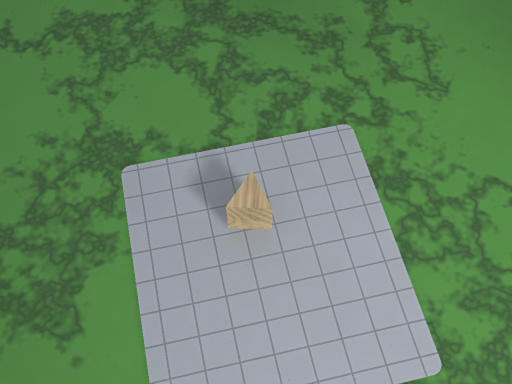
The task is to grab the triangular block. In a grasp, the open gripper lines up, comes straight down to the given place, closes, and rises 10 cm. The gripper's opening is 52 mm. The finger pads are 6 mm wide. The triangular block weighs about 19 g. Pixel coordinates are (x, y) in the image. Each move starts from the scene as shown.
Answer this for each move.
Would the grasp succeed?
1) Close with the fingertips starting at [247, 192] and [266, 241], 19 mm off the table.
No.
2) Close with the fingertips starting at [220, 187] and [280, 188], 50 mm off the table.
No.
